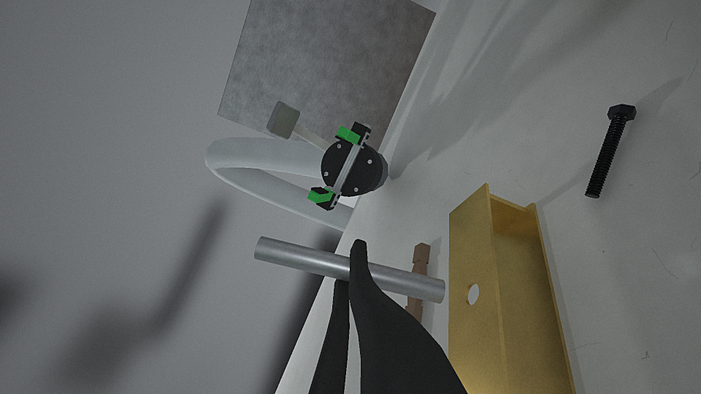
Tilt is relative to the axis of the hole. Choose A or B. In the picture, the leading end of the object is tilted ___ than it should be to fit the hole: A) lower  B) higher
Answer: B
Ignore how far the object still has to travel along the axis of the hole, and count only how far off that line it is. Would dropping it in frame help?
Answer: No
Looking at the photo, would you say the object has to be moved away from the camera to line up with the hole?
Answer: Yes
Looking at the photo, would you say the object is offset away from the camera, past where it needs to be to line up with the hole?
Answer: No
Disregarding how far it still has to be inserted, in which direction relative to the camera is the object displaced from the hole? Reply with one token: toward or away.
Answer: toward
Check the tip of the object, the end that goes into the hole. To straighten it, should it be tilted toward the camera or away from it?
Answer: Away from it
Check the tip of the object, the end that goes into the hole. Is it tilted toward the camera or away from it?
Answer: Toward the camera
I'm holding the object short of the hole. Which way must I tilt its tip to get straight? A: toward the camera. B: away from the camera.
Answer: B
